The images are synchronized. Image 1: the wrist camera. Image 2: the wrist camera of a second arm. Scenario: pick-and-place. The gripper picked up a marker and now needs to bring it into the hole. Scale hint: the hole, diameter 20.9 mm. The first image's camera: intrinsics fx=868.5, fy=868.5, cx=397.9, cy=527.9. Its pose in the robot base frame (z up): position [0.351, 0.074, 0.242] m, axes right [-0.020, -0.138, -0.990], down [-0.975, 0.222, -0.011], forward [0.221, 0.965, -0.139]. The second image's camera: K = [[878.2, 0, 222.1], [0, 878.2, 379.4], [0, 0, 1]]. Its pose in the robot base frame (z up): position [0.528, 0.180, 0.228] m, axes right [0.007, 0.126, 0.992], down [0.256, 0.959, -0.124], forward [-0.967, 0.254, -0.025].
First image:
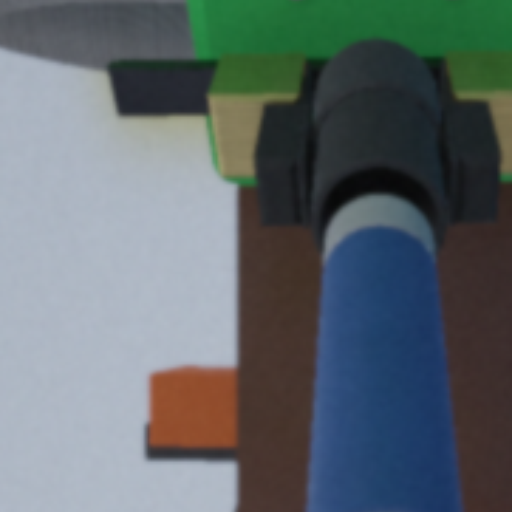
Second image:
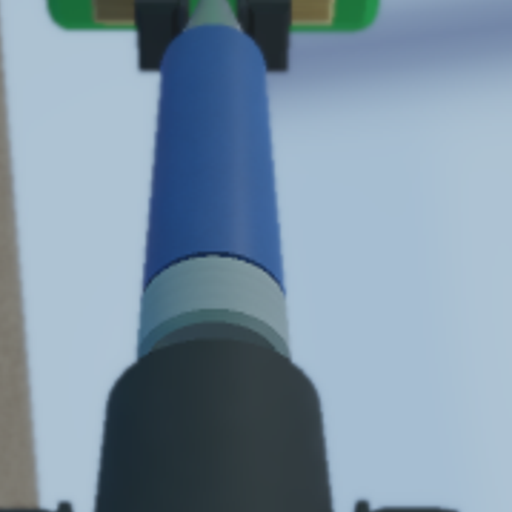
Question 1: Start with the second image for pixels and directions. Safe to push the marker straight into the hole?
Yes. It's lined up and straight, so guide it straight in.

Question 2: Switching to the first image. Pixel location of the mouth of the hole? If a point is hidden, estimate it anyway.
[379, 226]

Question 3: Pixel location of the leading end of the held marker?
[379, 244]

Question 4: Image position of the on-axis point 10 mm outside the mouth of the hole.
[379, 255]

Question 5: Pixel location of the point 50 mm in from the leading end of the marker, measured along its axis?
[383, 436]

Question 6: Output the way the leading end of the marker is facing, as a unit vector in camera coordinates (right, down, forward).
[-0.02, -0.72, 0.69]

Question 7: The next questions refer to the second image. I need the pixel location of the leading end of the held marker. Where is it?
[213, 373]

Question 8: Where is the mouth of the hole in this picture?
[213, 414]

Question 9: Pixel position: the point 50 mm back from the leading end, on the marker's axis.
[213, 143]

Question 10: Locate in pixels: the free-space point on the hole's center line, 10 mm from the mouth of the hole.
[213, 351]

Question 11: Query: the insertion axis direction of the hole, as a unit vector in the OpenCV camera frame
[0.01, 0.72, -0.70]

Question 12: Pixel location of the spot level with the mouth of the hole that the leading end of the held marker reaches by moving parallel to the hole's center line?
[213, 414]

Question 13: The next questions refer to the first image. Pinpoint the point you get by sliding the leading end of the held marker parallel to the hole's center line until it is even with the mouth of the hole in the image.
[379, 226]

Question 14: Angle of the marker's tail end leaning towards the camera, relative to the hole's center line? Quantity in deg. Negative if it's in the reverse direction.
0

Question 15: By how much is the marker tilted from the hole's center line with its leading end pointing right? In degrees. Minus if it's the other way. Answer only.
0
